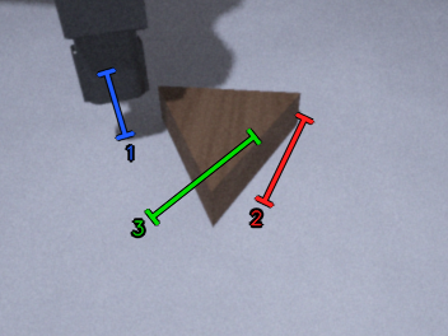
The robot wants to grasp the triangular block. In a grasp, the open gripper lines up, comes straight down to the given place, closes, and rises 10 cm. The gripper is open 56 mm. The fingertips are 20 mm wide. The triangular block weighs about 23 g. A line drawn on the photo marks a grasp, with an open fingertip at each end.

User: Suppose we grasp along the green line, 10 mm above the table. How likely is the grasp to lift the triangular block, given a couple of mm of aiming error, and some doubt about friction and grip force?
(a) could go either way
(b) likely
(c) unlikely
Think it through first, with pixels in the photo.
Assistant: Open fingertips: (152, 217) and (253, 136)
Way in: a finger hits the triangular block at (243, 105).
Answer: c
